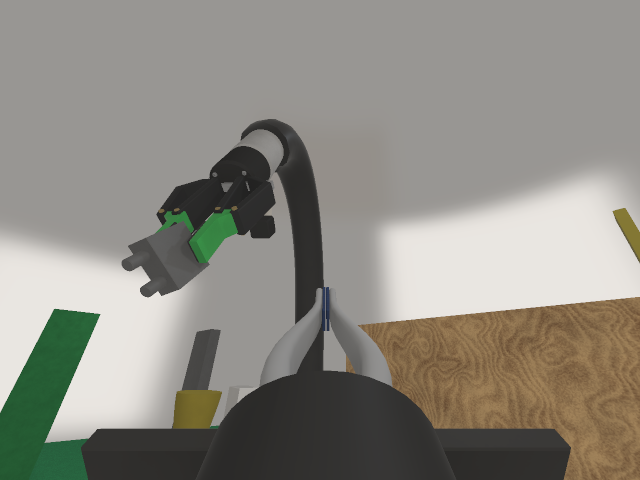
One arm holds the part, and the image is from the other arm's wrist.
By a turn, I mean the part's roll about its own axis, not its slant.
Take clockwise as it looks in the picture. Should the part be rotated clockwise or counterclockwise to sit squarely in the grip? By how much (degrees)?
Clockwise, 20 degrees
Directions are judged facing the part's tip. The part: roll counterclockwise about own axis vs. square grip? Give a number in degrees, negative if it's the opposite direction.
20
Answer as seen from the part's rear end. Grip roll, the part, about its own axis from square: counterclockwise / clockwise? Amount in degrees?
Clockwise, 20 degrees
